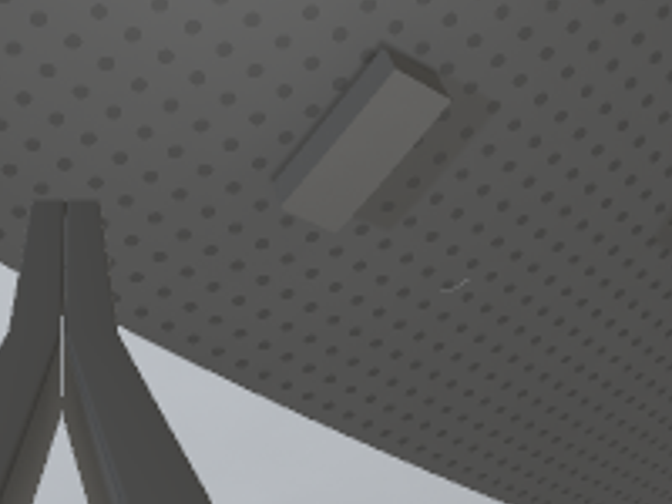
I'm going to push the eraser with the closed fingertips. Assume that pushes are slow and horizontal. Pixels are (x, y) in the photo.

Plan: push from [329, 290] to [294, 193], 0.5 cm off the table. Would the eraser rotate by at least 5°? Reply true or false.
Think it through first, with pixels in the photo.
In the photo, it goes mostly up.
The center of mass is at [360, 143].
The push's line passes left of the center of mass.
Pushing up, left of the center of mass, turns it clockwise.
Answer: true
